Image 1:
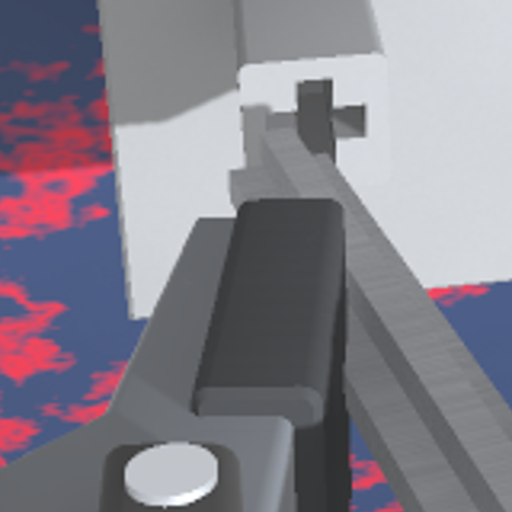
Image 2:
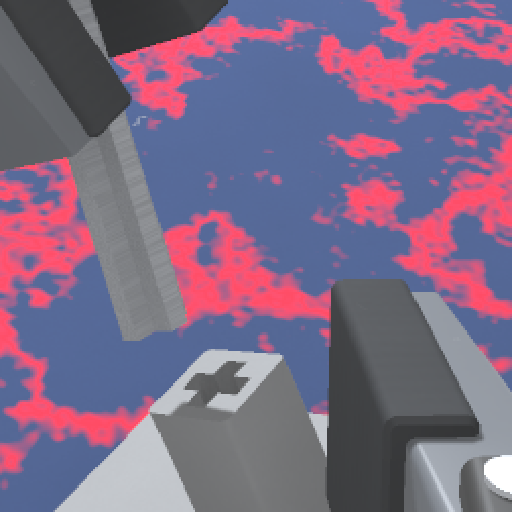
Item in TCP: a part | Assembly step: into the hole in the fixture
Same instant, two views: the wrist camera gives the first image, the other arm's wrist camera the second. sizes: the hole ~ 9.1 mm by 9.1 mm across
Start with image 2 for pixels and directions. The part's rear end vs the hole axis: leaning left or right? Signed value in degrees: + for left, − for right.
-7.0
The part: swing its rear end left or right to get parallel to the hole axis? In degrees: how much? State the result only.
left, 7.0°
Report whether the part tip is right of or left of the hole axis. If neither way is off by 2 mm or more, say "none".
left
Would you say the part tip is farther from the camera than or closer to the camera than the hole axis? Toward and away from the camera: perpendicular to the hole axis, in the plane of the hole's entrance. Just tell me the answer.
closer
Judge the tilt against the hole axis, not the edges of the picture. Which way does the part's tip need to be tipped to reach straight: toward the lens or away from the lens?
Away from the lens, by 10.7°.
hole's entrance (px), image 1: (316, 125)
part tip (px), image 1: (278, 176)
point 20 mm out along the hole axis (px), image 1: (335, 245)
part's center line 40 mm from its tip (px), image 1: (443, 436)
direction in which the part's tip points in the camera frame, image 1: [-0.33, -0.22, 0.92]
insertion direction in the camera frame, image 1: [-0.13, -0.31, 0.94]
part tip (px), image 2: (155, 327)
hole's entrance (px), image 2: (216, 383)
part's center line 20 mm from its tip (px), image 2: (106, 168)
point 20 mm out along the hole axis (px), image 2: (153, 243)
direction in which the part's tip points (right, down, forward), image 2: [0.30, 0.96, -0.01]
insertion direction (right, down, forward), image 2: [0.39, 0.90, 0.18]
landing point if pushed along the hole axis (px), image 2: (189, 402)
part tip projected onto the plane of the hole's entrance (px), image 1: (271, 116)
